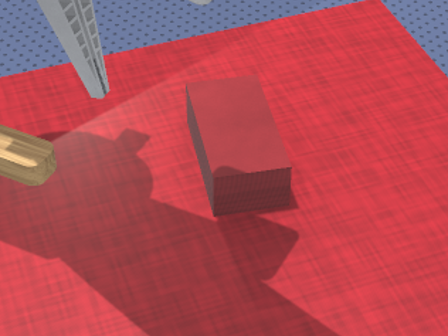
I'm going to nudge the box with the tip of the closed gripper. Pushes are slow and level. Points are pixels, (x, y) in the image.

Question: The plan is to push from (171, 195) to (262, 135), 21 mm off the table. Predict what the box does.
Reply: It slides, and turns counterclockwise by about 40° (seen from above).
